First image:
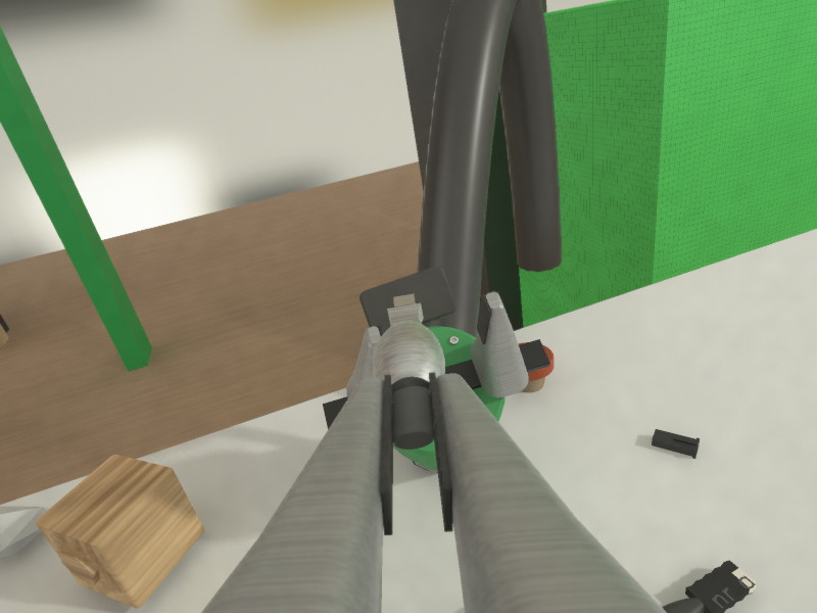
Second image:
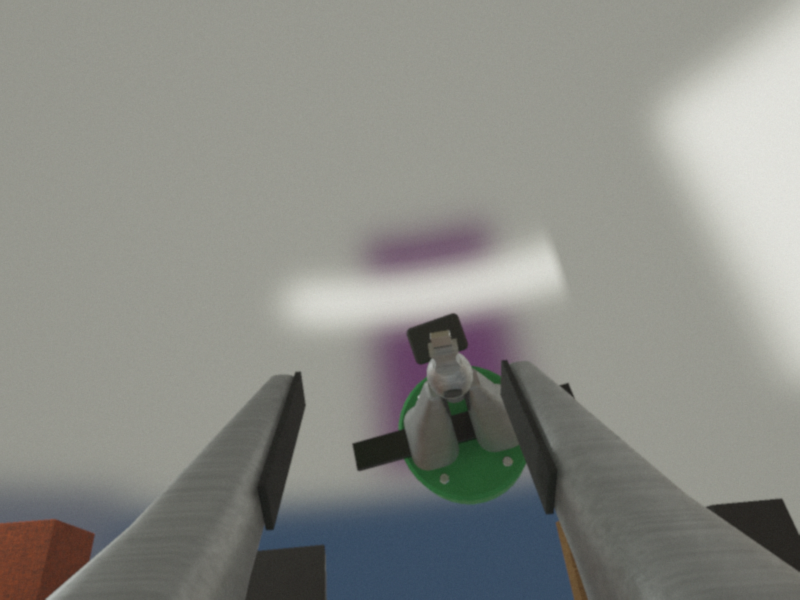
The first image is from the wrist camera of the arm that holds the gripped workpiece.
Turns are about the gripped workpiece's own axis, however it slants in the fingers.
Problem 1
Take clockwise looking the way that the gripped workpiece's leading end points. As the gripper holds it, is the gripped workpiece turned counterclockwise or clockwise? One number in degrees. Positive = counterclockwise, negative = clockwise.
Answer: 6.9
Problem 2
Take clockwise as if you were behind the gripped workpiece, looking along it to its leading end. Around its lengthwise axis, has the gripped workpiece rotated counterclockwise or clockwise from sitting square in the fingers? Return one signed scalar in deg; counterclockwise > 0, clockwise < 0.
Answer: 6.9
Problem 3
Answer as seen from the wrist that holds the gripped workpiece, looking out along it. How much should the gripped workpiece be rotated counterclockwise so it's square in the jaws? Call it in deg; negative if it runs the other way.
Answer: -6.9
